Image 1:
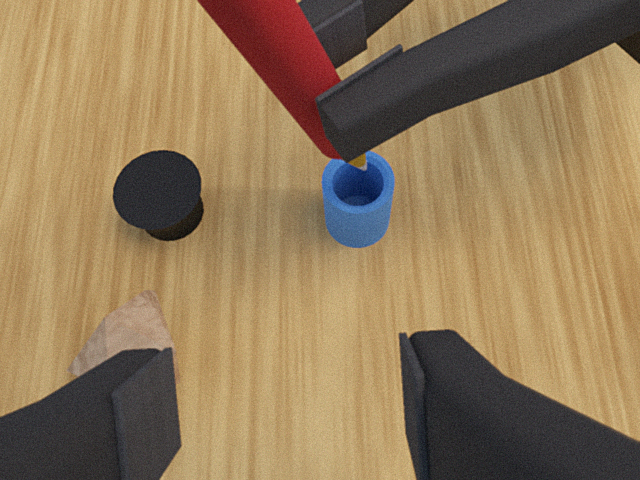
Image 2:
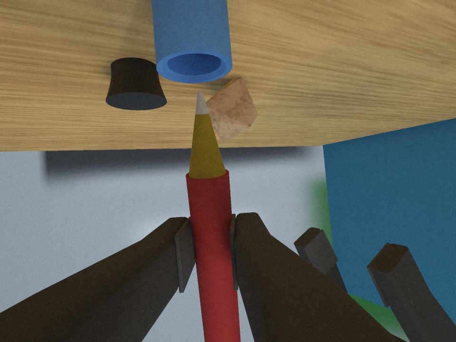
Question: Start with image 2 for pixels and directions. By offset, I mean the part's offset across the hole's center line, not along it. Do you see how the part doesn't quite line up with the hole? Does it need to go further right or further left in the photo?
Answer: It needs to go further left.
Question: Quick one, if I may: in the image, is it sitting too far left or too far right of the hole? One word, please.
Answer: right
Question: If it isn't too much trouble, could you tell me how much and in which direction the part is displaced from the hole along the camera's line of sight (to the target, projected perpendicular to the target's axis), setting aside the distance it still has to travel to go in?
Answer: 1.7 mm toward the camera
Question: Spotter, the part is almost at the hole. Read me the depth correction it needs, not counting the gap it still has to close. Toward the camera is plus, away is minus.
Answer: -1.7 mm
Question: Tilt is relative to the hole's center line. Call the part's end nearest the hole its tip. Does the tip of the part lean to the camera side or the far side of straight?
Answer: It leans to the camera side, by 17°.
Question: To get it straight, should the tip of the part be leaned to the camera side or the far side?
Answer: Lean it 17° to the far side.
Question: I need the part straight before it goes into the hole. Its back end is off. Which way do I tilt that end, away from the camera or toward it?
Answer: Toward the camera.
